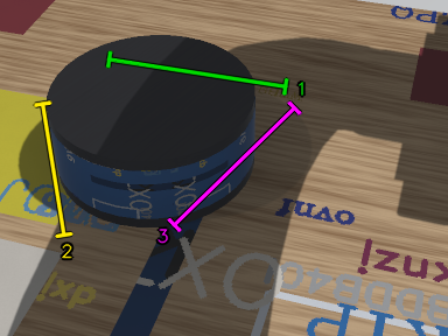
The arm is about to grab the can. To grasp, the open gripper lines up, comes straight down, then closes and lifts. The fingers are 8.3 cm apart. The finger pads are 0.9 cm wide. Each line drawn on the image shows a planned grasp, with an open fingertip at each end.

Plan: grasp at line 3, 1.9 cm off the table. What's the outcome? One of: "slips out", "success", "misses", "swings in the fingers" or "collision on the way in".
slips out
